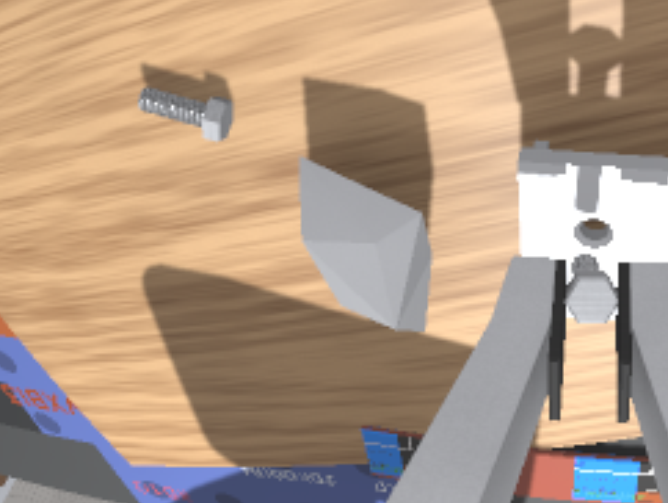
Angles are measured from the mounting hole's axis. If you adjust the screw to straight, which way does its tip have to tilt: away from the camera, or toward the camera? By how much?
Toward the camera, 27 degrees

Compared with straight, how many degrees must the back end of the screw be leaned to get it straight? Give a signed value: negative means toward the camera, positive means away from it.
+27°

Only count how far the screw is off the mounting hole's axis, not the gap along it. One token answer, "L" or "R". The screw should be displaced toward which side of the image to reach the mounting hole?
R

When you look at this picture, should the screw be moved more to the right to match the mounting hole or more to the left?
right

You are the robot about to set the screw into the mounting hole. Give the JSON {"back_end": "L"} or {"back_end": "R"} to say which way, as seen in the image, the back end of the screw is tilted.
{"back_end": "R"}

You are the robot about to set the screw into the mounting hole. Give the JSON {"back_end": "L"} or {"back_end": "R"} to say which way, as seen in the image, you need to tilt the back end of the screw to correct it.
{"back_end": "L"}
